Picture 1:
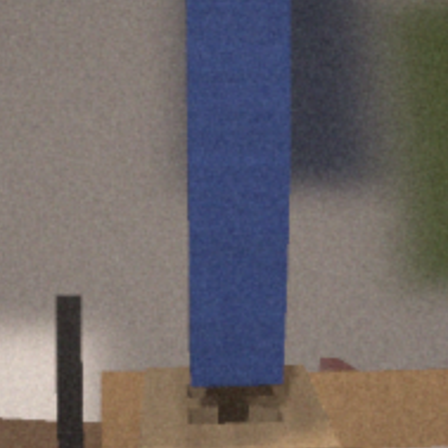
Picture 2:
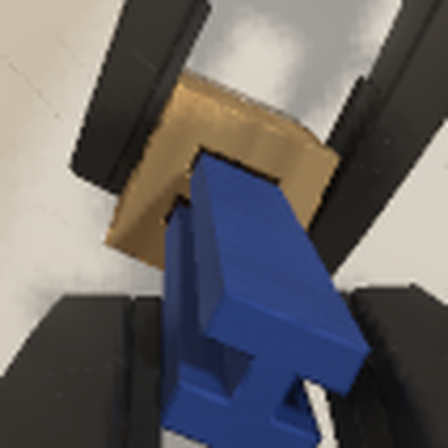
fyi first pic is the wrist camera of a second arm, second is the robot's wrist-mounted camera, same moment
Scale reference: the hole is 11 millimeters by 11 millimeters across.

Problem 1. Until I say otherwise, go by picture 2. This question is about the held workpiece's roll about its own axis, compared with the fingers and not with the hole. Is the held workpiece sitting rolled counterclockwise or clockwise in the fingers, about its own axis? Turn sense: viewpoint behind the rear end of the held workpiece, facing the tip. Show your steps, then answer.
Across its tip, its midline runs from (184, 191) to (262, 226)
Square in the fingers, that would run from (180, 210) to (266, 208)
So it's rolled about 26° clockwise
Final answer: clockwise
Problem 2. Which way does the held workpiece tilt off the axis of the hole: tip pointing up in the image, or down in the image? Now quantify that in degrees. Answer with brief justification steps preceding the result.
Tip at (223, 209)
50 mm back along its center line: (249, 327)
If it were straight, that would be at (249, 323)
The difference has a component of 4.4 px down in the image
At about 12.34 px/mm, that's 4.4 / 12.34 = 0.4 mm
Its rear end leans asin(0.4 / 50) = 0° that way
Final answer: 0 degrees
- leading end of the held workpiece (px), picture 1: (233, 369)
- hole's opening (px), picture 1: (232, 401)
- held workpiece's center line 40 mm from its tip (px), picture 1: (234, 24)
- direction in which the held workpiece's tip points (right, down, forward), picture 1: [0.01, 0.96, 0.27]
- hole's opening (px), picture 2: (221, 202)
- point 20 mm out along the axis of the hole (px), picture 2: (229, 234)
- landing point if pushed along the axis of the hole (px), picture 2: (221, 203)
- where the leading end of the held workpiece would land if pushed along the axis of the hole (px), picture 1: (232, 400)
